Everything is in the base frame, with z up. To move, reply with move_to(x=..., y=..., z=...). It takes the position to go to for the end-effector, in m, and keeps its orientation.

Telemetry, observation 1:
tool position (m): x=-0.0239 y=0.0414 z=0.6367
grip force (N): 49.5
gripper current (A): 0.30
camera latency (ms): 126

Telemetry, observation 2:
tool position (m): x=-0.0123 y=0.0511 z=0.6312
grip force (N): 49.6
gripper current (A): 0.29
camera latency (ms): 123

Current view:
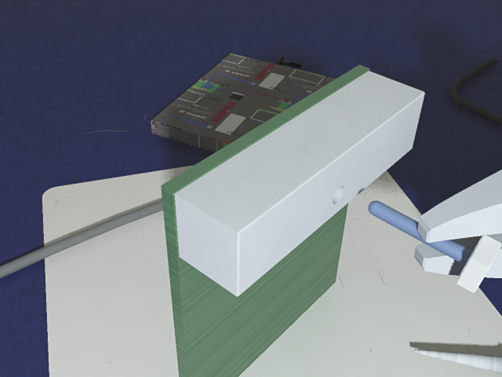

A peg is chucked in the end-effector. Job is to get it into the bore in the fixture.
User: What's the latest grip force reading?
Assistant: 49.6 N
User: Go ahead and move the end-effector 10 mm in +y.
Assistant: move_to(x=-0.0123, y=0.0611, z=0.6312)
